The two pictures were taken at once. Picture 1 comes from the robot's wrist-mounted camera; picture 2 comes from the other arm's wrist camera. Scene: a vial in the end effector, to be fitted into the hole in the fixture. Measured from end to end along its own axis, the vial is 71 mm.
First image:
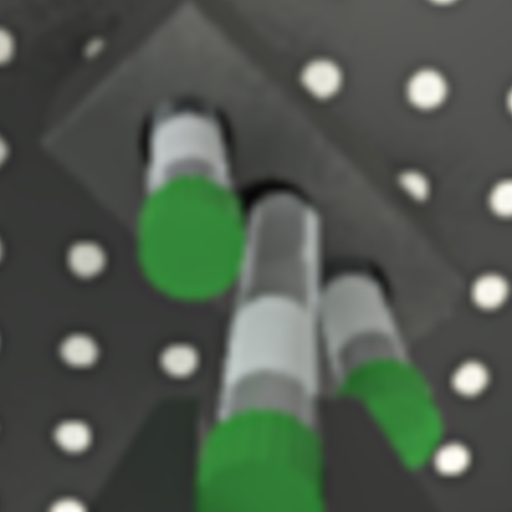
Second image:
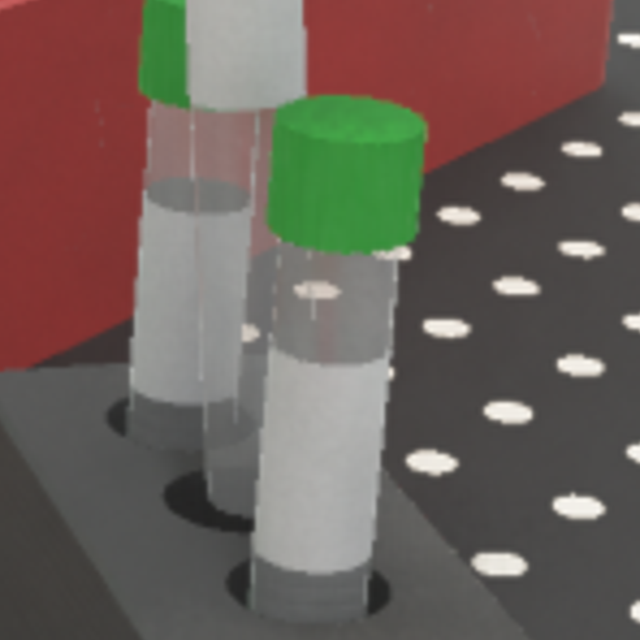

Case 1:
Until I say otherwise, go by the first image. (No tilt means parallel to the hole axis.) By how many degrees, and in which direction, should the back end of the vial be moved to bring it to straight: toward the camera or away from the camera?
1.7°, away from the camera
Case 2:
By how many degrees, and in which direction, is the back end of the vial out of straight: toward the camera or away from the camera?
1.7°, toward the camera
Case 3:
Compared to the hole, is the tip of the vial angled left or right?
Right.
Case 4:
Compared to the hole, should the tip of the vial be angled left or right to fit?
Left.
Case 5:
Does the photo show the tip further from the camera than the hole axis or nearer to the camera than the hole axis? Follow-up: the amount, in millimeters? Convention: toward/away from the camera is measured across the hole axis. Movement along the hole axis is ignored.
further, 1 mm
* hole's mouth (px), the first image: (269, 221)
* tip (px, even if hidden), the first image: (283, 223)
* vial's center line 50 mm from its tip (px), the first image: (268, 397)
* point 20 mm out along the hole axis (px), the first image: (282, 277)
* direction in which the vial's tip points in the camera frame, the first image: [0.05, -0.27, 0.96]
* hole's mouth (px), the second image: (242, 499)
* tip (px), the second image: (263, 498)
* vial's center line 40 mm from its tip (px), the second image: (245, 35)
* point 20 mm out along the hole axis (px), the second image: (260, 277)
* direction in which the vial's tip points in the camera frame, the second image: [0.01, 0.97, 0.24]
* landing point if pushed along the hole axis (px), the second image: (262, 505)
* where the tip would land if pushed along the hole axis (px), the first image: (282, 221)
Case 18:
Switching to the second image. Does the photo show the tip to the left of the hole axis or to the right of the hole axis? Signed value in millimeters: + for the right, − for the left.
2
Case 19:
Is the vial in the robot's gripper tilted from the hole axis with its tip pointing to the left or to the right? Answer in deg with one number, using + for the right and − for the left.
6.6
